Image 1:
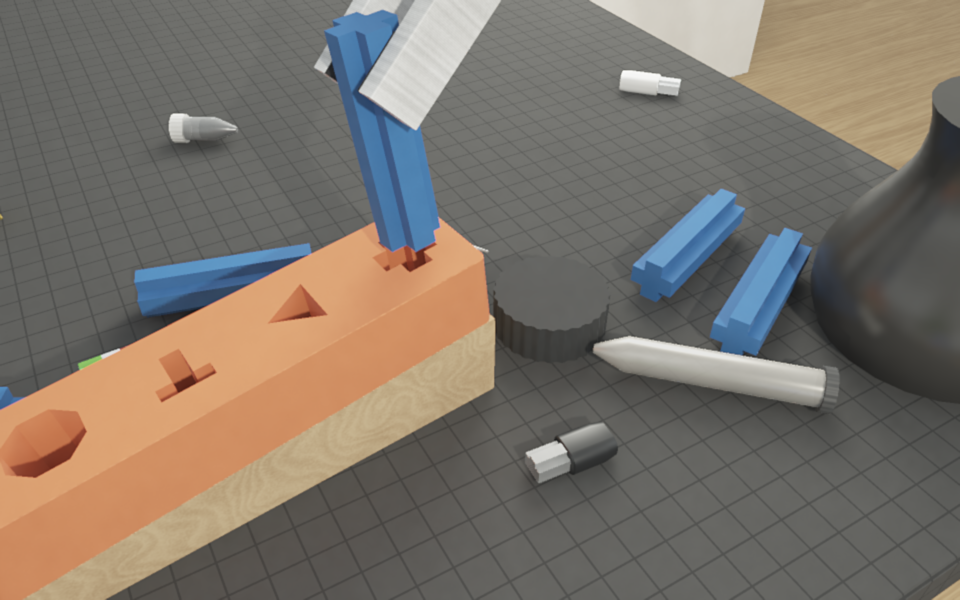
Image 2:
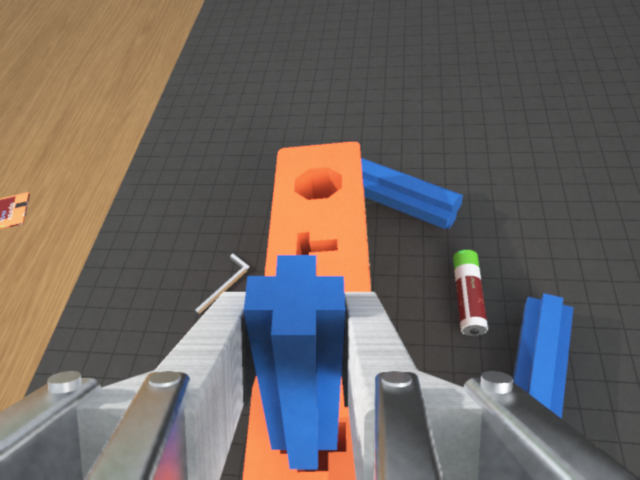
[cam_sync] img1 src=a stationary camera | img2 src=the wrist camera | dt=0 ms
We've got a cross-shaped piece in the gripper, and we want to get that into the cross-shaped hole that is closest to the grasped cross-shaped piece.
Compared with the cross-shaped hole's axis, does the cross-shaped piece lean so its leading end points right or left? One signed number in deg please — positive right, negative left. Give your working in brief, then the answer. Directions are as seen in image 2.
Leading end at [304, 436]
50 mm back along its center line: [299, 368]
If it were straight, that would be at [279, 365]
The difference has a component of 18.7 px right
At about 3.53 px/mm, that's 18.7 / 3.53 = 5.3 mm
Its rear end leans asin(5.3 / 50) = 6° that way, so its leading end points left
Answer: -6
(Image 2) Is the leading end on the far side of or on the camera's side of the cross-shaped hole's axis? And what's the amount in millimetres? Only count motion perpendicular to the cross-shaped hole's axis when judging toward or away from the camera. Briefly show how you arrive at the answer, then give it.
Image 2: leading end at [304, 436], cross-shaped hole at [313, 437]
Image 1: leading end at [410, 235], cross-shaped hole at [404, 251]
Let g be the gap along the axis, d the offset away from image 2's camera, and s the offset to the right in image 2
s ≈ -2.9 mm
In image 2 it looks 1.5 mm out along the axis: 0.4 g + 0.92 d + 0.02 s = 1.5
In image 1 it looks 5.8 mm out along the axis: 0.77 g - 0.46 d + 0.45 s = 5.8
Solving: g = 8.1 mm, d = -1.8 mm
Answer: 1.8 mm to the camera's side
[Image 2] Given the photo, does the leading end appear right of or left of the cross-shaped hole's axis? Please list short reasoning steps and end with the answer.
Leading end at [304, 436], cross-shaped hole at [313, 437]
Gap along the axis ≈ 8.2 mm
Pushed straight in, it lands at [307, 445]
Its miss has a component of 7.9 px left
Scale that way ≈ 2.72 px/mm
Offset = 7.9 / 2.72 = 2.9 mm
Answer: Left
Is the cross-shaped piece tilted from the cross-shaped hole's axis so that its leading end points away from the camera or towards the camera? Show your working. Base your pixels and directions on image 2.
Leading end at [304, 436]
50 mm back along its center line: [299, 368]
If it were straight, that would be at [279, 365]
The difference has a component of 8.4 px towards the camera
At about 3.05 px/mm, that's 8.4 / 3.05 = 2.8 mm
Its rear end leans asin(2.8 / 50) = 3° that way, so its leading end points away from the camera
Answer: Away
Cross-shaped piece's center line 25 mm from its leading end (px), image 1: [397, 180]
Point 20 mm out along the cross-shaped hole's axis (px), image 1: [397, 212]
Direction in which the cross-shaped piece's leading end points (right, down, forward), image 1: [0.14, 0.78, 0.61]
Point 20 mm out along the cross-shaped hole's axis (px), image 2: [305, 414]
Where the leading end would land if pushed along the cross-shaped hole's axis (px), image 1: [413, 250]
